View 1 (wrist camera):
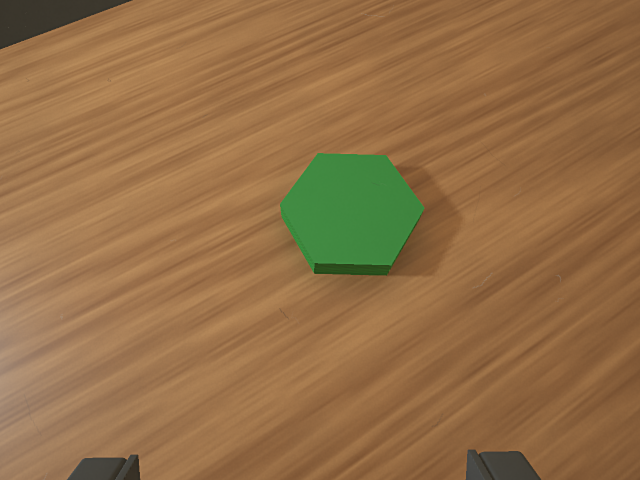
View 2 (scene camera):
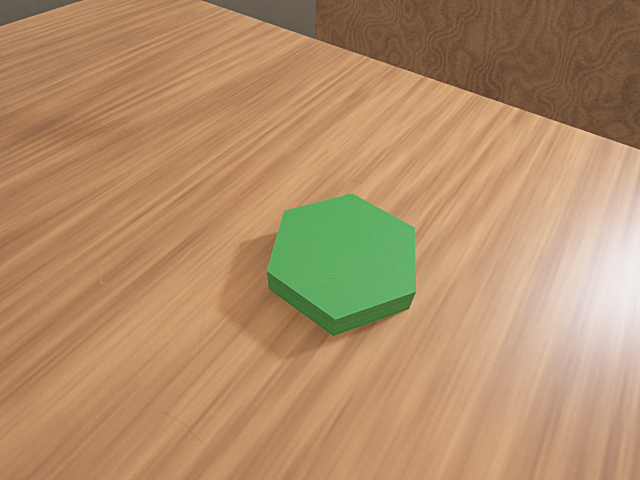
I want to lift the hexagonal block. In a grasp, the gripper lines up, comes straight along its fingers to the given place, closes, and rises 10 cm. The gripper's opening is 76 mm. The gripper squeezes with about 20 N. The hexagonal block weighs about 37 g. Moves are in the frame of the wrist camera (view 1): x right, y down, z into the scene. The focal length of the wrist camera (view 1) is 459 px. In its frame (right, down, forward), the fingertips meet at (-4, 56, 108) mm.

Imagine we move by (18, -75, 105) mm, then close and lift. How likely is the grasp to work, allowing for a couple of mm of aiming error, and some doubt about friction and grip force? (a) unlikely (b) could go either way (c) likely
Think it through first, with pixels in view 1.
Open fingertips: (269, 198) and (433, 198)
Their height above the table: 20 mm
Way in: clear.
Between the pads: nothing. They close 3 mm short of it.
Answer: a
